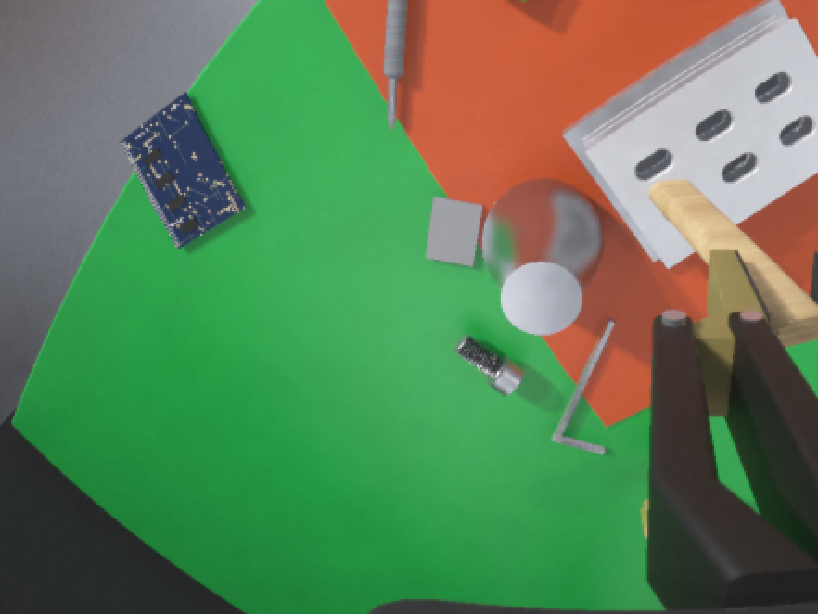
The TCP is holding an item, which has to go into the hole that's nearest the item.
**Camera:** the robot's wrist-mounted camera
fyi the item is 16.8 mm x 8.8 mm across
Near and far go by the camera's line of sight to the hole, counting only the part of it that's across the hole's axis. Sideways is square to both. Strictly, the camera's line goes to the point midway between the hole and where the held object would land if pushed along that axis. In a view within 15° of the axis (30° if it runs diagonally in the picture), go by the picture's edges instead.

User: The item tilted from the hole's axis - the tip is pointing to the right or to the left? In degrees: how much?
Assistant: 8° left
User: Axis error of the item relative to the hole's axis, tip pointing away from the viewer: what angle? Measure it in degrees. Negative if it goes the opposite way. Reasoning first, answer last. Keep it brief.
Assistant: If it were straight, the item would be seen about 20° from end-on
It's seen about 35° from end-on
Its back end leans 35 - 20 = 15° away from the viewer, so its tip points toward the viewer
So: -15
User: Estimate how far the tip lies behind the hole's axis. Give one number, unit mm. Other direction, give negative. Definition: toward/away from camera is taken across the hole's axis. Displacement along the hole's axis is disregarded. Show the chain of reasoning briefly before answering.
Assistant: Tip at (669, 190), hole at (654, 165)
Gap along the axis ≈ 35.7 mm
Pushed straight in, it lands at (654, 165)
Its miss has a component of 0.2 px toward the viewer
Scale that way ≈ 2.33 px/mm
Offset = 0.2 / 2.33 = 0.1 mm
So: -0.1
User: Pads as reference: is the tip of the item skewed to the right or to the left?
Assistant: Left
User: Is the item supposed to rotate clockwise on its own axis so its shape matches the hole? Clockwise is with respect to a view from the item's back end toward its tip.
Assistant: No
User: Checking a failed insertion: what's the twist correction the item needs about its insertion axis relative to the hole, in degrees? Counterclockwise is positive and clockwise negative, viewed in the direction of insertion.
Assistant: 34°
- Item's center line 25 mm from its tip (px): (700, 222)
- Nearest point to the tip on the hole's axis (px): (669, 190)
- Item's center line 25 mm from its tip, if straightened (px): (683, 213)
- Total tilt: 16°
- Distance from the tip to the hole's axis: 0.1 mm
